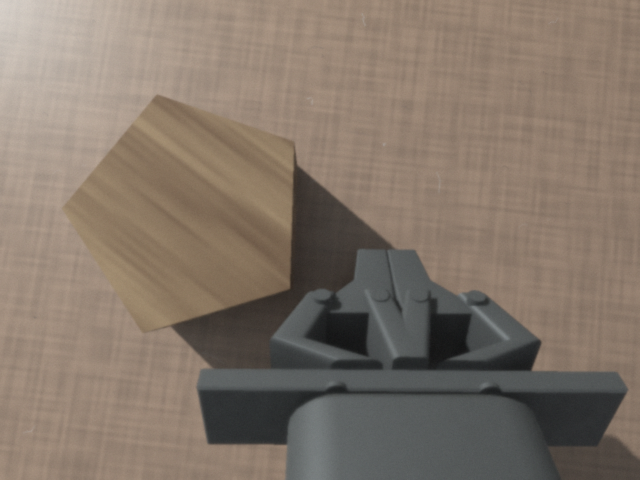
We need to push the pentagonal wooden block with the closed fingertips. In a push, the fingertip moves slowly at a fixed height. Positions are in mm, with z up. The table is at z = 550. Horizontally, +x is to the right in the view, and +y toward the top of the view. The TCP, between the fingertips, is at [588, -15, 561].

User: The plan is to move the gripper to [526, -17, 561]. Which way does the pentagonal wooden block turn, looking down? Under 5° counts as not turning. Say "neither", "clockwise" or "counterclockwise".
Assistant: clockwise

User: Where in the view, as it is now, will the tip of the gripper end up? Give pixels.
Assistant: [188, 282]

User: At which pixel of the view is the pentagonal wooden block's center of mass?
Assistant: [200, 218]
